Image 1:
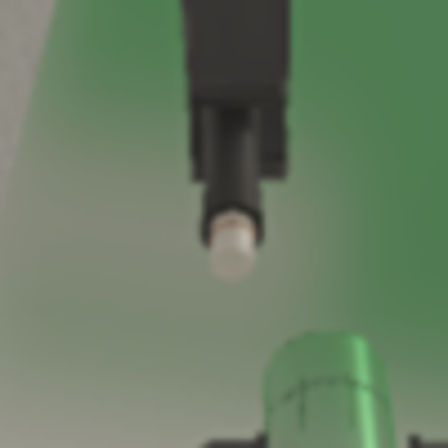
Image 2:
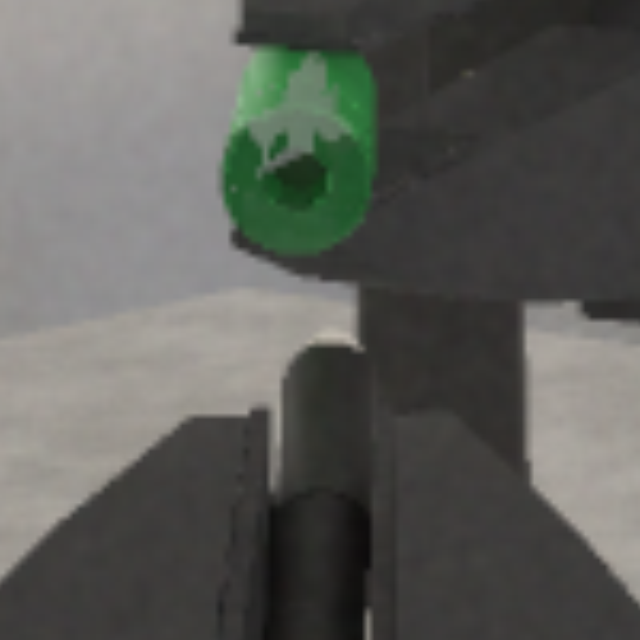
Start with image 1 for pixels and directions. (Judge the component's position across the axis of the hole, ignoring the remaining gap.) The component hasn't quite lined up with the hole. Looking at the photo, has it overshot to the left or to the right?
It has overshot to the left.
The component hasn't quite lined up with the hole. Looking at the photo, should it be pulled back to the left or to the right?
It should be pulled back to the right.
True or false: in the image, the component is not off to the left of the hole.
False
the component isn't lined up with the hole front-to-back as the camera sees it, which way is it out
forward, toward the camera
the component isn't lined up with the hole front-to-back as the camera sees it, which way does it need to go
back, away from the camera
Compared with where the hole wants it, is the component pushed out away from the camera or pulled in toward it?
Pulled in
